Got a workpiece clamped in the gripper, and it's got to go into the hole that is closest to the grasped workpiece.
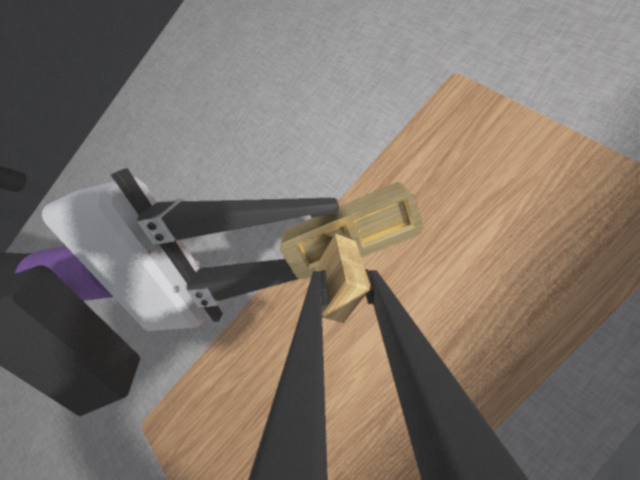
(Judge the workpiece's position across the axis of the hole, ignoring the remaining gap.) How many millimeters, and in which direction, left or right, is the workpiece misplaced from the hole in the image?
4.3 mm, right
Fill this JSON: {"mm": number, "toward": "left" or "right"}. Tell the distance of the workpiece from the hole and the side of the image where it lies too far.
{"mm": 4.3, "toward": "right"}
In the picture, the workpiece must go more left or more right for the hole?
More left
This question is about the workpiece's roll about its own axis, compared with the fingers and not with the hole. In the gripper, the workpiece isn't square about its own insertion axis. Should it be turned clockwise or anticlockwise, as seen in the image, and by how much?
anticlockwise, 26°
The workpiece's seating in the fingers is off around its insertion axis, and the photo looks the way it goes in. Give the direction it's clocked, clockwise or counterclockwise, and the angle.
clockwise, 26°
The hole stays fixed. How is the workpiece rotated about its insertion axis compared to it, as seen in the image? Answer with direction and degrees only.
counterclockwise 40 degrees
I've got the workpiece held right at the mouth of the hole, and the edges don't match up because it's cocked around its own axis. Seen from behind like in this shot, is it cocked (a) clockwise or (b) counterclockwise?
b
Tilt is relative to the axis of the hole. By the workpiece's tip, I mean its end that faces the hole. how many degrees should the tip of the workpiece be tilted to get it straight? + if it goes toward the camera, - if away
-4°
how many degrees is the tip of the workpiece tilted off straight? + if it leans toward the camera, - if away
+4°
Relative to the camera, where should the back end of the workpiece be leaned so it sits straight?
Toward the camera
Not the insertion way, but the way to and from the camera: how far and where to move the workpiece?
2.1 mm closer to the camera
